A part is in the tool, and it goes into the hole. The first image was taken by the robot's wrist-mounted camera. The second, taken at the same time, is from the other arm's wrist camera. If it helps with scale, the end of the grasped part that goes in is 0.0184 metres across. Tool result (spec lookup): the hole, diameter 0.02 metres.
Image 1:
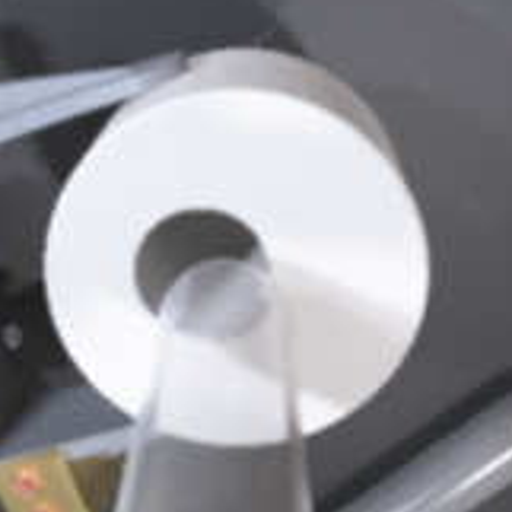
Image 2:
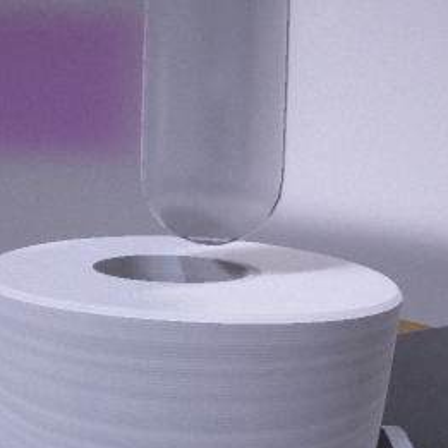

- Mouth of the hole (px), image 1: (201, 272)
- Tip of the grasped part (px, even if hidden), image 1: (226, 304)
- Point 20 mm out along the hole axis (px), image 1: (191, 323)
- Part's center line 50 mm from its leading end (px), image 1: (217, 462)
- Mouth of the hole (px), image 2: (171, 267)
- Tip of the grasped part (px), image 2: (210, 243)
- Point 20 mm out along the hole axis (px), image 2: (178, 110)
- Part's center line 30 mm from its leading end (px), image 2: (217, 19)
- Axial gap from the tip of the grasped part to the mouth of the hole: 3 mm
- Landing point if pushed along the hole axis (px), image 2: (208, 265)
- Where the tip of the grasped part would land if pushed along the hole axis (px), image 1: (227, 297)
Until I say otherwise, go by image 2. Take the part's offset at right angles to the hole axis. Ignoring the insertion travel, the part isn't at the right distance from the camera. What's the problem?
It's too far from the camera.
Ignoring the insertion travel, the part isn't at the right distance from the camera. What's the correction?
Bring it closer to the camera.
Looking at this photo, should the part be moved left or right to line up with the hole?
It should be moved left.
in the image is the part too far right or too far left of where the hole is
too far right
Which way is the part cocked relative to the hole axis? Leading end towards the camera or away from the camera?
Towards
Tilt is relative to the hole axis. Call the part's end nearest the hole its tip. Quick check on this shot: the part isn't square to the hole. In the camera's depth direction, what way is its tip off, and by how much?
Toward the camera, 2°
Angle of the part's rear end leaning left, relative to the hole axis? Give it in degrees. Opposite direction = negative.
1
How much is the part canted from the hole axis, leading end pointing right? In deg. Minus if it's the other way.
1
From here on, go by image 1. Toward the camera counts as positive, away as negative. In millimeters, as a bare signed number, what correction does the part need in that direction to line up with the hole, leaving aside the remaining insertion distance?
3
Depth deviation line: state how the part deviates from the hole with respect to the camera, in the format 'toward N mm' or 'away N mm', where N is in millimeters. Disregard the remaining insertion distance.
away 3 mm
